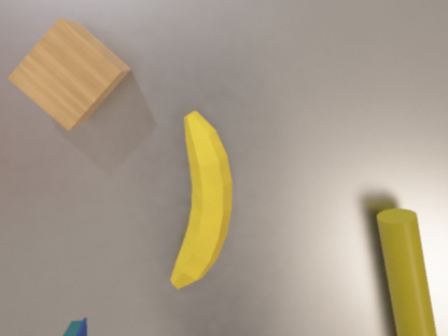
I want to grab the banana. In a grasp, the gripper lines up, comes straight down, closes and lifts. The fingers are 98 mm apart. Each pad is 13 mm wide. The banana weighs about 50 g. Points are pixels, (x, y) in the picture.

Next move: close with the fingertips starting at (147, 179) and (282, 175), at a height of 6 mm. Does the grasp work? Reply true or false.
true
